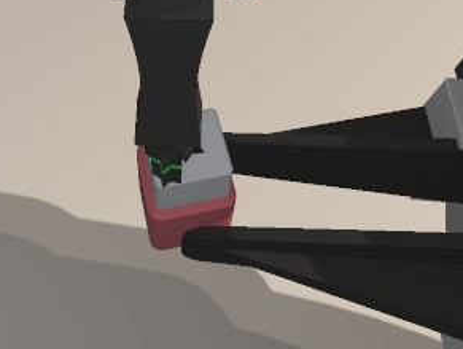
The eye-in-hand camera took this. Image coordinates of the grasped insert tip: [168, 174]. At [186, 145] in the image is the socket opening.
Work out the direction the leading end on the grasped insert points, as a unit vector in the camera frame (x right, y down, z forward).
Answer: [-0.03, 0.57, 0.82]
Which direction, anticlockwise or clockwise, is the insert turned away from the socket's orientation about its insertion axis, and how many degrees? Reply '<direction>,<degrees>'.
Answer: clockwise,13
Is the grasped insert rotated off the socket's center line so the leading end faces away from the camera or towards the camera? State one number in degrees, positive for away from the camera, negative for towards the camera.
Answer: 1
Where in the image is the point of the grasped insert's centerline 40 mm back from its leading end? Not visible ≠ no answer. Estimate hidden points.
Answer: [169, 36]
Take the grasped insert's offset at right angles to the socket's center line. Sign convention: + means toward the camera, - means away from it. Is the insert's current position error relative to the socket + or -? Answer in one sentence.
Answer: The error is +.
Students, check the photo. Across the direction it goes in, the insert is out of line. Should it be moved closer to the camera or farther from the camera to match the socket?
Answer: Farther
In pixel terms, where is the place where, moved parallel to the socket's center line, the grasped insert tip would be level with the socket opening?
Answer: [168, 175]
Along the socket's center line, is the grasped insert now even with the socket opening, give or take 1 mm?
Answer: yes
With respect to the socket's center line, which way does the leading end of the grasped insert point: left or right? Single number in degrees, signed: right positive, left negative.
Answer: 0
